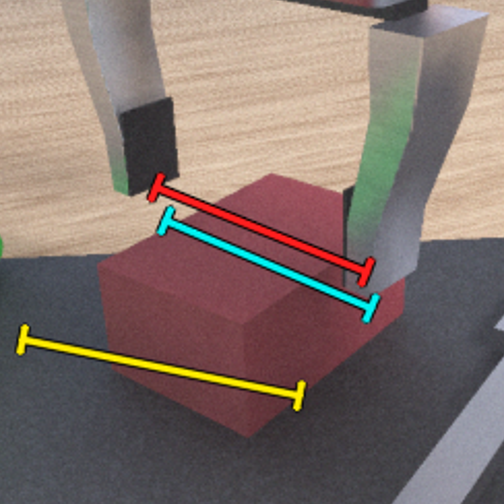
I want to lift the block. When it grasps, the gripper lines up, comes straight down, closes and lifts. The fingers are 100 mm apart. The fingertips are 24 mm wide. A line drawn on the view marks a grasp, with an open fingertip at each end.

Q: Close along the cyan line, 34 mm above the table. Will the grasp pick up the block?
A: Yes
